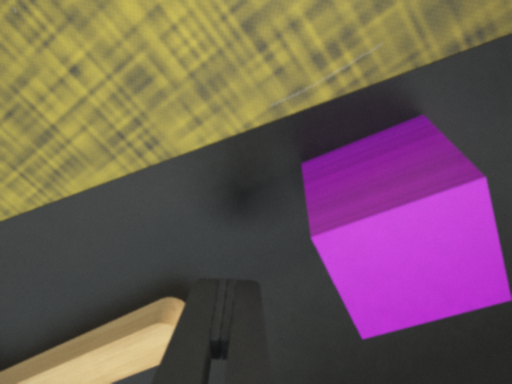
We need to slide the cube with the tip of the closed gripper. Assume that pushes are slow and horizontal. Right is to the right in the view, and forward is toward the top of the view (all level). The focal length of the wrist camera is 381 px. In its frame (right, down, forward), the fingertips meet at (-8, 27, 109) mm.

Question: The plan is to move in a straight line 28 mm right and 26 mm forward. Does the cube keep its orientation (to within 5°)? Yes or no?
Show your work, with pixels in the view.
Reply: The push goes from (228, 288) to (337, 215).
In the view, it goes mostly right.
The center of mass is at (393, 223). Projected to the push's height, it's at (397, 231).
The push's line passes above the center of mass.
Pushing right, above the center of mass, turns it clockwise.
Answer: No
